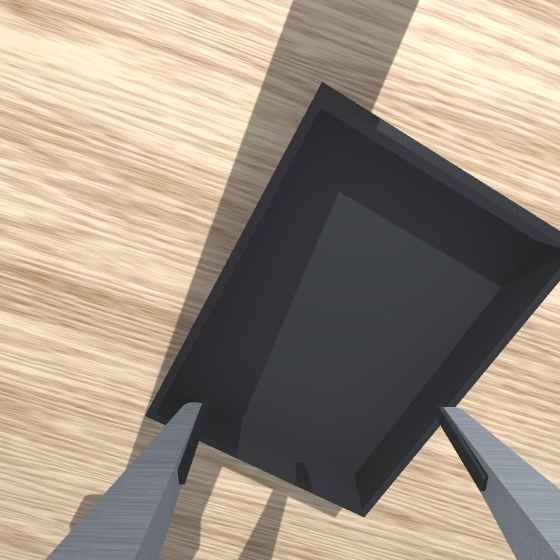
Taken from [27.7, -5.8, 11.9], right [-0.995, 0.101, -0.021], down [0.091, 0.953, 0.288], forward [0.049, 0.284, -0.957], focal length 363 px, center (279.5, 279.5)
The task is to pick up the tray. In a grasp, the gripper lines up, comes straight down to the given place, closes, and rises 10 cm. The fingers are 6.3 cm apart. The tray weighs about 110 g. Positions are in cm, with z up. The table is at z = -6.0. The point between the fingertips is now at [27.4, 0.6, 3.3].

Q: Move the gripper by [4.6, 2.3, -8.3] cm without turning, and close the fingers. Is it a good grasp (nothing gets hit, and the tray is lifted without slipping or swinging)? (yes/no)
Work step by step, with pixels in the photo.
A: Open fingertips: [161, 351] and [282, 353]
Their height above the table: 1.0 cm
Way in: clear.
The fingers overlap it by 1.5 cm from their tips.
Width at the pads: 0.6 cm
Once gripped, the pads press on it about 25° from head-on.
Weight: about 110 g
Center of mass: [341, 322], 8.3 cm horizontally from the middle of where it's gripped
That's more twist than the pads can resist.
Answer: no

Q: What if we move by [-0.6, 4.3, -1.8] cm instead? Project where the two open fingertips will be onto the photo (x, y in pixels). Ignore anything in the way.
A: [252, 478] and [430, 482]
